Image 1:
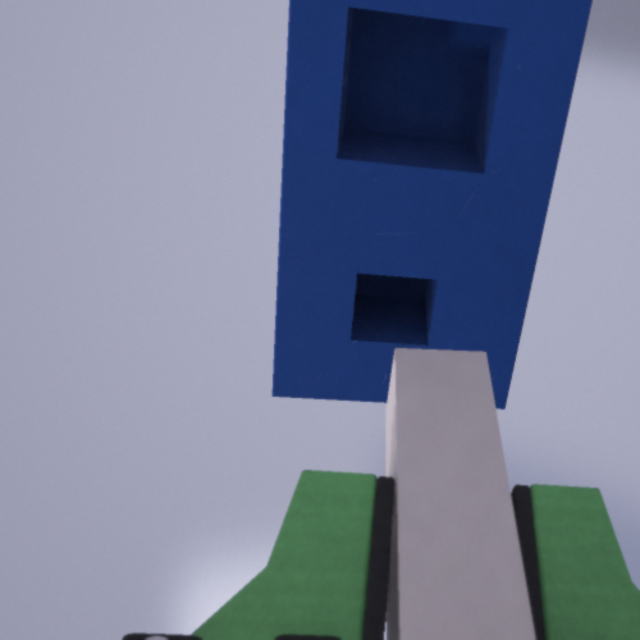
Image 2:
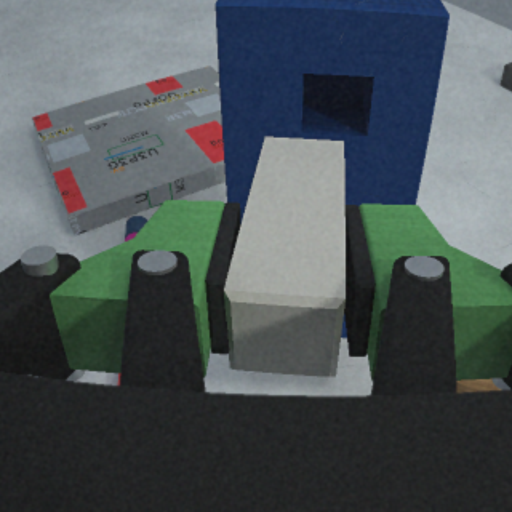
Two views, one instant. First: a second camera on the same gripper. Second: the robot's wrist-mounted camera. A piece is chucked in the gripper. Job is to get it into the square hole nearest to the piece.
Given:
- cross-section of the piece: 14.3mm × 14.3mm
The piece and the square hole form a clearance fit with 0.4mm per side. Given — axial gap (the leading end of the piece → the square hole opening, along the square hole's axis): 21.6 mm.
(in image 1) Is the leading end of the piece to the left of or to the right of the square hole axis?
Right
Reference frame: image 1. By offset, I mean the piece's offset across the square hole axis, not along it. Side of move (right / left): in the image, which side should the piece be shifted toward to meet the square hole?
Left
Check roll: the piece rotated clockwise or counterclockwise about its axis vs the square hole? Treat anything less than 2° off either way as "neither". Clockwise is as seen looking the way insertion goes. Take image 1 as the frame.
neither
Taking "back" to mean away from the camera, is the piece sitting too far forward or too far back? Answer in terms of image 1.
too far forward
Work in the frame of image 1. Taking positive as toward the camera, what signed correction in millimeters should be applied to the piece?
-1.4 mm
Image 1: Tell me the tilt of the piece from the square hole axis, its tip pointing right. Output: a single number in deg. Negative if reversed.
-1
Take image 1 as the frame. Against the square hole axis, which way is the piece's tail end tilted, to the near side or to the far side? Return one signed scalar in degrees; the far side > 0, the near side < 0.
7
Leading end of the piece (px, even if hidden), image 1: [434, 378]
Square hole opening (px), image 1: [393, 310]
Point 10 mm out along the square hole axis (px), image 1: [392, 342]
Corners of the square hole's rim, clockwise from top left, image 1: [356, 273], [437, 279], [428, 345], [350, 340]
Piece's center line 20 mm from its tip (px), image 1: [443, 488]
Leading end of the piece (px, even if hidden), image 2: [303, 170]
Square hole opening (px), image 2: [336, 105]
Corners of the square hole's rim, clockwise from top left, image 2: [303, 73], [374, 76], [367, 136], [301, 133]
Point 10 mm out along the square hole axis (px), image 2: [337, 129]
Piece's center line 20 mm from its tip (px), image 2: [296, 231]
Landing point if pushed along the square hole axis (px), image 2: [305, 113]
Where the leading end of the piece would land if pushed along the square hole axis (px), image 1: [429, 303]
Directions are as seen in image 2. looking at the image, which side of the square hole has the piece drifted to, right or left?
left
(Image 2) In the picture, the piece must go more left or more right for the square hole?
More right
